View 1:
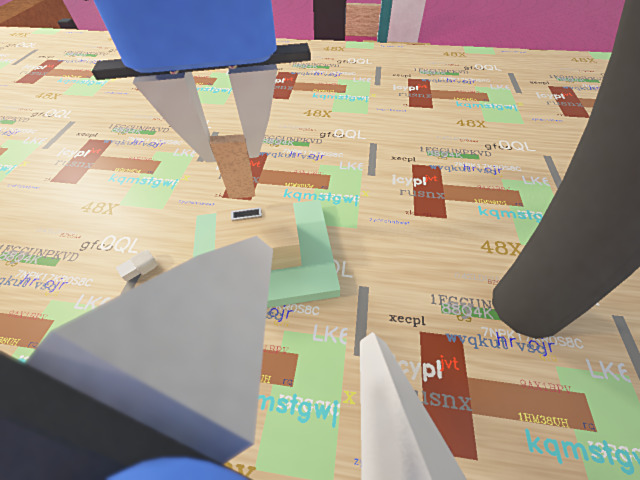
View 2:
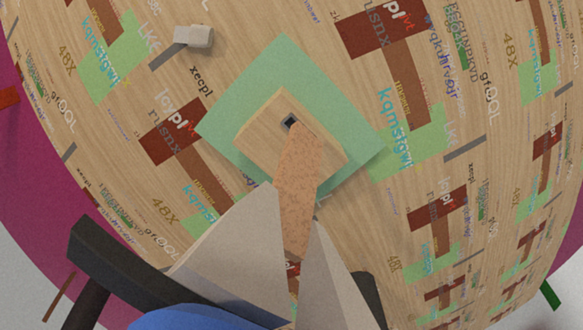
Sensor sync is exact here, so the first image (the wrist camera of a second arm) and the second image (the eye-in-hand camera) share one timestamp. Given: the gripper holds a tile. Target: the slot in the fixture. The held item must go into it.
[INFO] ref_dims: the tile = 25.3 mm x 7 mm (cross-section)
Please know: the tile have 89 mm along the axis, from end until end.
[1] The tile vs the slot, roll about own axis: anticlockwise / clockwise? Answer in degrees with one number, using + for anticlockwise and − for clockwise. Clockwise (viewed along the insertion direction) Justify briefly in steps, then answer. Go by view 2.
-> Across its leading end, its midline runs from (294, 122) to (319, 146)
Matched to the slot, that would run from (294, 122) to (319, 146)
So it's rolled about 0°
=> 0

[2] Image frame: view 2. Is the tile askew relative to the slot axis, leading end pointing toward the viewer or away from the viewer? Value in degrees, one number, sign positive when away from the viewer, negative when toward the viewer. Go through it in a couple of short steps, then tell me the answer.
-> Leading end at (307, 134)
50 mm back along its center line: (295, 187)
If it were straight, that would be at (313, 168)
The difference has a component of 19.9 px away from the viewer
At about 1.63 px/mm, that's 19.9 / 1.63 = 12.2 mm
Its back end leans asin(12.2 / 50) = 14° that way, so its leading end points toward the viewer
=> -14

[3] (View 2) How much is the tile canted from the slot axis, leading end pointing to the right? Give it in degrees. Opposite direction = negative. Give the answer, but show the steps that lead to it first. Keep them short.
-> Leading end at (307, 134)
50 mm back along its center line: (295, 187)
If it were straight, that would be at (313, 168)
The difference has a component of 20.6 px to the left
At about 1.89 px/mm, that's 20.6 / 1.89 = 10.9 mm
Its back end leans asin(10.9 / 50) = 13° that way, so its leading end points to the right
=> +13

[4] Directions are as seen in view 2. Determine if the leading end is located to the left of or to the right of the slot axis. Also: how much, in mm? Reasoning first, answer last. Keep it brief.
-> Leading end at (307, 134), slot at (299, 131)
Gap along the axis ≈ 20.1 mm
Pushed straight in, it lands at (305, 125)
Its miss has a component of 7.3 px to the right
Scale that way ≈ 1.29 px/mm
Offset = 7.3 / 1.29 = 5.7 mm
=> right, 5.7 mm

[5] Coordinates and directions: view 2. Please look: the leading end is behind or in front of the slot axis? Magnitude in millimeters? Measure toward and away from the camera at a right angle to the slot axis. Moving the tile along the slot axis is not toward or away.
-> in front, 4.0 mm

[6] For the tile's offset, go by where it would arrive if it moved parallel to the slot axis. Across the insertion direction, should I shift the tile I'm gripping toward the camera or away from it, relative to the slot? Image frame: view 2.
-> I should shift it away from the camera.
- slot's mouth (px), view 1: (246, 213)
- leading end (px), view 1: (242, 194)
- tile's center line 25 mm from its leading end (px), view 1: (238, 182)
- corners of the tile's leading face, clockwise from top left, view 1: (229, 192), (254, 190), (255, 196), (229, 198)
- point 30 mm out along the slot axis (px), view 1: (240, 192)
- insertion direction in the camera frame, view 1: [0.02, 0.61, 0.79]
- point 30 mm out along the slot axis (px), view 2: (300, 146)
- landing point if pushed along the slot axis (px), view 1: (246, 208)
